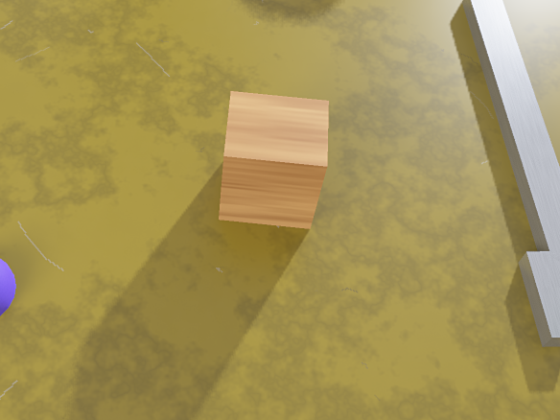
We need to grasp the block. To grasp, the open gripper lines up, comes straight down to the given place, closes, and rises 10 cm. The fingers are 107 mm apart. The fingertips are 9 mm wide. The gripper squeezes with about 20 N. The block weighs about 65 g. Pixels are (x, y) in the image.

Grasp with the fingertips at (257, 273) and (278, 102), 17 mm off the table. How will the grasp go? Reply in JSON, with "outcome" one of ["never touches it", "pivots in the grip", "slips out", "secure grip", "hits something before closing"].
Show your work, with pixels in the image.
Way in: clear.
The fingers overlap it by 41 mm from their tips.
Width at the pads: 39 mm
Once gripped, the pads press on it head-on.
Weight: about 65 g
Center of mass: (271, 162), 2 mm horizontally from the middle of where it's gripped
The pads can hold that.
Answer: {"outcome": "secure grip"}
